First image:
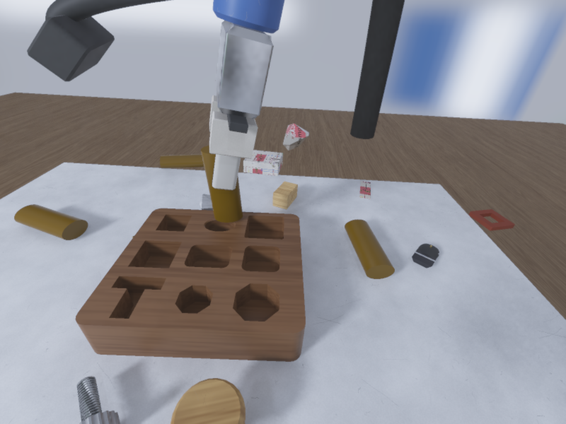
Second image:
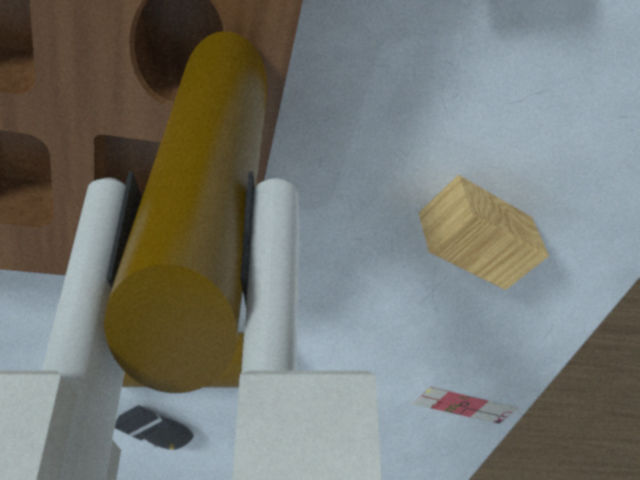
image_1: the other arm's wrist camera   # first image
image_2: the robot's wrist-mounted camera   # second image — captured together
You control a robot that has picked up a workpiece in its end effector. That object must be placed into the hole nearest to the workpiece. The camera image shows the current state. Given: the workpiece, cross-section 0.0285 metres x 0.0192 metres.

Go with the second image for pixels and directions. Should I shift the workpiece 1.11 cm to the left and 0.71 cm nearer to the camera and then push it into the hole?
No. Swing the workpiece's back end 5 deg to the right and 3 deg further from the camera, pivoting on its tip. Roll it 3 deg clockwise, as seen from its back end. Then make that move, and push it straight in.
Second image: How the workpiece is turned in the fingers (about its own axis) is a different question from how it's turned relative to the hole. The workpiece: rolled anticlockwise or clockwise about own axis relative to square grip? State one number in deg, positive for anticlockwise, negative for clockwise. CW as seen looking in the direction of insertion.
-10
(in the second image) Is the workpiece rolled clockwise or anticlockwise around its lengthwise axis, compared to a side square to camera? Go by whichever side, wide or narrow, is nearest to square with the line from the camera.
Anticlockwise
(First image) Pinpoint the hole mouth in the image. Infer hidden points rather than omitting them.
[219, 224]
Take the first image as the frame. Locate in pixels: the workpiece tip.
[228, 216]
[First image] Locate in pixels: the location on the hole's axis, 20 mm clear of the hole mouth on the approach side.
[218, 207]
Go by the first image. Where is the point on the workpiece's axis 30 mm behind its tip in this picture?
[224, 191]
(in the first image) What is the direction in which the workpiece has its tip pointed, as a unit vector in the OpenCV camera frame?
[0.00, 0.78, 0.62]
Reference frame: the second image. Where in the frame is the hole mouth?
[179, 49]
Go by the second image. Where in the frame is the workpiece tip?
[225, 90]
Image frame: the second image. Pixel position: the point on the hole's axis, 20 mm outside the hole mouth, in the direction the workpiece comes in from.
[171, 98]
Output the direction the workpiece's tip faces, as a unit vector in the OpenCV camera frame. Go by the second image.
[0.00, -0.65, 0.76]
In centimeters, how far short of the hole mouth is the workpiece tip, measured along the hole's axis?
0.27 cm
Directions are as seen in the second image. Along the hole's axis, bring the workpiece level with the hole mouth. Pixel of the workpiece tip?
[225, 84]
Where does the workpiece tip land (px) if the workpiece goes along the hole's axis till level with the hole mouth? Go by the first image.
[228, 218]
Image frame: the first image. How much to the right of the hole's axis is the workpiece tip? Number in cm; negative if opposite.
0.94
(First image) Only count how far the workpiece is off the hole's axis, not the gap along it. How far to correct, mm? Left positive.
9.4 mm
